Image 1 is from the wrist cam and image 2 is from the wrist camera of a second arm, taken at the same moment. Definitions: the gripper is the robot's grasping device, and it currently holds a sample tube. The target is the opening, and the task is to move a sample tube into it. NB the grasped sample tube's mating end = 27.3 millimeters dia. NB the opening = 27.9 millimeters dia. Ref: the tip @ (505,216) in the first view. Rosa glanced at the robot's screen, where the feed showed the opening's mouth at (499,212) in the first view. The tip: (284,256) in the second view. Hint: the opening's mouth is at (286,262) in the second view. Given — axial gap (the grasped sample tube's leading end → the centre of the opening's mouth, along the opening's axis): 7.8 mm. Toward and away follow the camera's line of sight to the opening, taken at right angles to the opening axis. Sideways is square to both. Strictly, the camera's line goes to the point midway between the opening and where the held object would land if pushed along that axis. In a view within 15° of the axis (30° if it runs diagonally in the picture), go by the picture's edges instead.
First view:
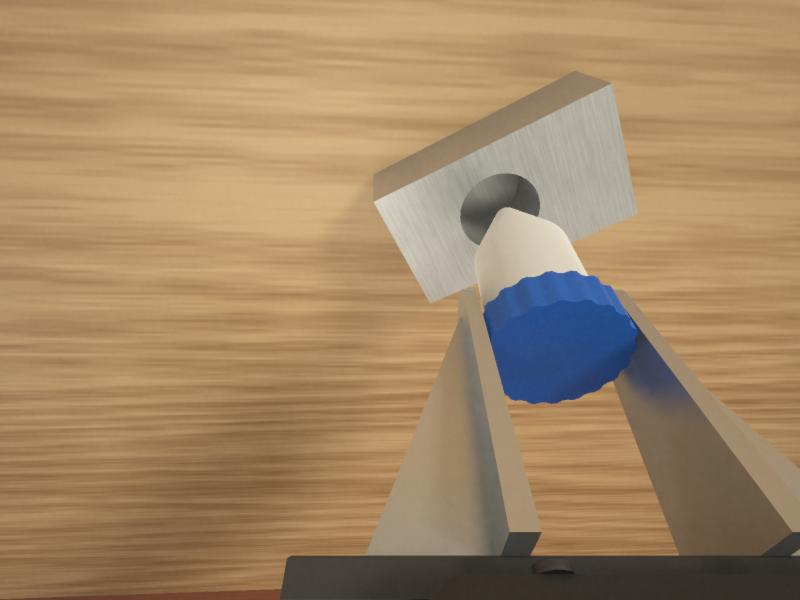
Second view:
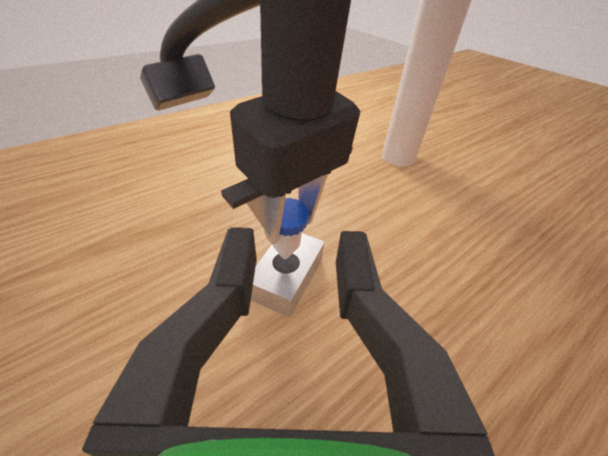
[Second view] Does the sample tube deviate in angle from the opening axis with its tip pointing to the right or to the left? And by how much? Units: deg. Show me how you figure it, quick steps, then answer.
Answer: Tip at (284,256)
50 mm back along its center line: (287,222)
If it were straight, that would be at (285,217)
The difference has a component of 1.7 px to the right
At about 1.18 px/mm, that's 1.7 / 1.18 = 1.4 mm
Its tail end leans asin(1.4 / 50) = 2° that way, so its tip points to the left
So: left, 2°
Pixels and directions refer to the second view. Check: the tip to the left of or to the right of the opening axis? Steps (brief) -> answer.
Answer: Tip at (284,256), opening at (286,262)
Gap along the axis ≈ 7.8 mm
Pushed straight in, it lands at (284,261)
Its miss has a component of 1.3 px to the left
Scale that way ≈ 1.02 px/mm
Offset = 1.3 / 1.02 = 1.3 mm
So: left
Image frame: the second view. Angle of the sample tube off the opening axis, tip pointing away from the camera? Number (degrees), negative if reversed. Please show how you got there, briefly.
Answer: Tip at (284,256)
50 mm back along its center line: (287,222)
If it were straight, that would be at (285,217)
The difference has a component of 4.8 px nearer to the camera
At about 0.79 px/mm, that's 4.8 / 0.79 = 6.1 mm
Its tail end leans asin(6.1 / 50) = 7° that way, so its tip points further from the camera
So: 7
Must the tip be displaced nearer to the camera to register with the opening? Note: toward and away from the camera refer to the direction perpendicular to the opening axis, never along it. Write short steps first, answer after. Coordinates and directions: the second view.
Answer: The second view: tip at (284,256), opening at (286,262)
The first view: tip at (505,216), opening at (499,212)
Let g be the gap along the axis, d the offset away from the second view's camera, and s the offset to the right in the second view
s ≈ -1.3 mm
In the second view it looks 6.1 mm out along the axis: 0.64 g + 0.77 d = 6.1
In the first view it looks 1.0 mm across the axis (right is positive): 0.96 d + 0.3 s = 1.0
Solving: g = 7.8 mm, d = 1.4 mm
So: yes
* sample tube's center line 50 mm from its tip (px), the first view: (543,319)
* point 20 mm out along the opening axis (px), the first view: (515,238)
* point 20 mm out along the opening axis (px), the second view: (286,248)
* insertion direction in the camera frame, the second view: [-0.04, 0.71, 0.70]
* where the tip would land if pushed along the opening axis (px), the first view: (500,207)
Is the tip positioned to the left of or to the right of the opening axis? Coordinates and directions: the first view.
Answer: right
